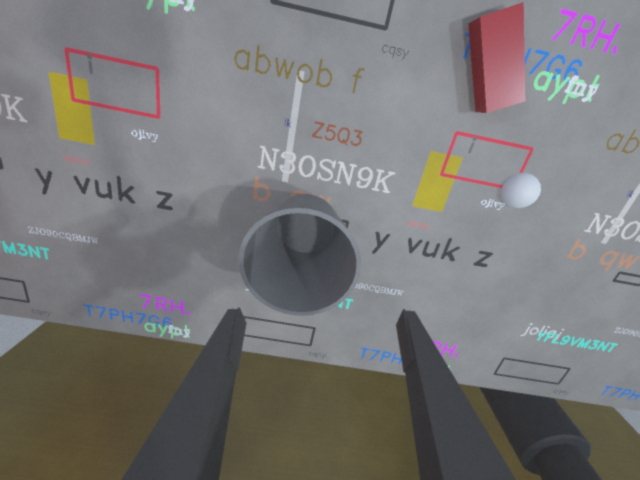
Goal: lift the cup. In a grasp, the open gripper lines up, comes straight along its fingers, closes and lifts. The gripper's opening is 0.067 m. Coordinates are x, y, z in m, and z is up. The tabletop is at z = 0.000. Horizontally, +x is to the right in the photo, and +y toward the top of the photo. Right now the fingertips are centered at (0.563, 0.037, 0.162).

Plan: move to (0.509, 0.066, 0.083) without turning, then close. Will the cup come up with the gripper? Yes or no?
No
